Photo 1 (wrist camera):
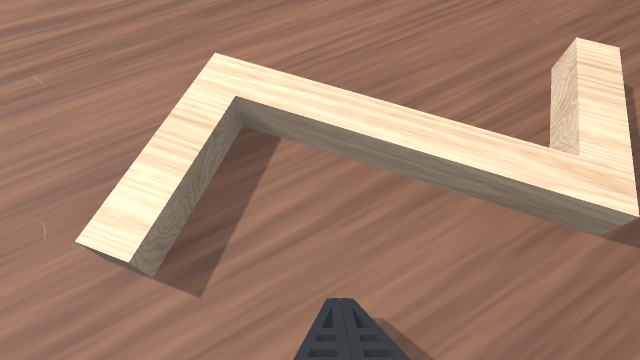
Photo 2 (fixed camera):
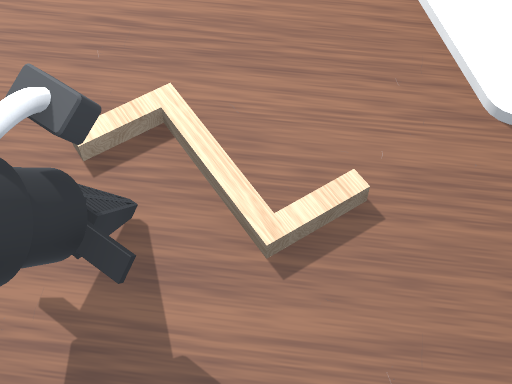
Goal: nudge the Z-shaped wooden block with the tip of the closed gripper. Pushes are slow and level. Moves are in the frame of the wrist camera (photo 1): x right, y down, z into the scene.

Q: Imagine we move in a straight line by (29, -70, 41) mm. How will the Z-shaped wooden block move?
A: It slides along with almost no turn.

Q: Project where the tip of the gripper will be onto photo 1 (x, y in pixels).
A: (403, 112)

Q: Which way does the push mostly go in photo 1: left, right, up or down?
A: up

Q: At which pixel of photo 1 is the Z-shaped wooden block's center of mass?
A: (396, 139)

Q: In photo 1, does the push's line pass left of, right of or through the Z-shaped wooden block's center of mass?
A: Through it
